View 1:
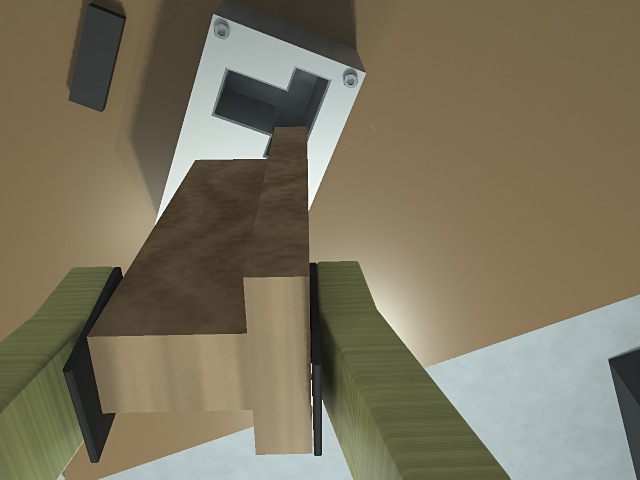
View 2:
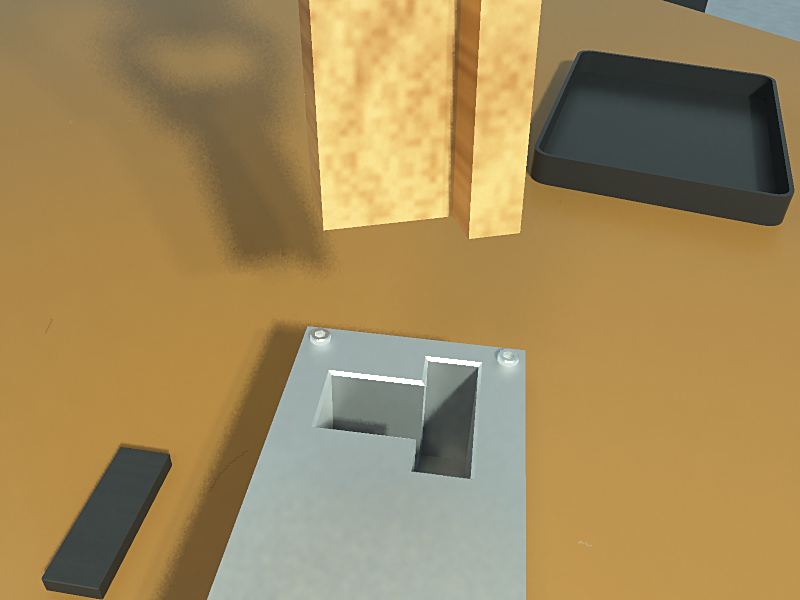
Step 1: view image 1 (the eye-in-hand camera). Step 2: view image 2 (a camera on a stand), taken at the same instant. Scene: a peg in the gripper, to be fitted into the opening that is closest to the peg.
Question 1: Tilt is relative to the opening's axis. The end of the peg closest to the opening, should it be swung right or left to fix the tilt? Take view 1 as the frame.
It should be swung left.
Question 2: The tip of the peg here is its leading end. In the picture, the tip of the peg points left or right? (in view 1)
right
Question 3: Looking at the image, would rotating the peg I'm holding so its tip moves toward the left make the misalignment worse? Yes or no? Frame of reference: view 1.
No
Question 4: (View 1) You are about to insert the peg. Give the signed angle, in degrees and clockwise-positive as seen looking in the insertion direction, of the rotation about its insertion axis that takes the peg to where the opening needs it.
+21°
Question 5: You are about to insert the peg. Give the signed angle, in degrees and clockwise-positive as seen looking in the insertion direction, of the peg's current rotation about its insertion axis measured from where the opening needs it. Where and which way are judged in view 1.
-21°
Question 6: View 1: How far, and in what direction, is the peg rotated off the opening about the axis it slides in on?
21 degrees counterclockwise
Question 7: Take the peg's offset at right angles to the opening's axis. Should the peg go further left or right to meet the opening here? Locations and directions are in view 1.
right
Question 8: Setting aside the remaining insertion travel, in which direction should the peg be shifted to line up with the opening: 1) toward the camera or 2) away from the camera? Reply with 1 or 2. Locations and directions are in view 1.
1
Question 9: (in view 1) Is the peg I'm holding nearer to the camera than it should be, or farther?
It's farther than it should be.
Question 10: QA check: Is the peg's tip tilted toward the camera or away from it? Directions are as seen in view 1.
The tip is tilted 6° away from the camera.
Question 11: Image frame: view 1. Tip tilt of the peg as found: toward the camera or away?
As found, the tip is tilted 6° away from the camera.
